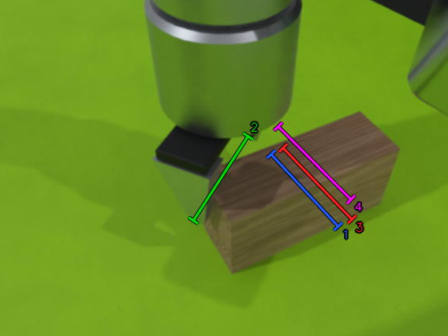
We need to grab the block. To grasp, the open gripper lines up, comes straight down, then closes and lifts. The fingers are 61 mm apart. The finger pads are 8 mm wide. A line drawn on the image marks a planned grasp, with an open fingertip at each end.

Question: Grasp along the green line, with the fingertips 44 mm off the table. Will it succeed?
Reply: No
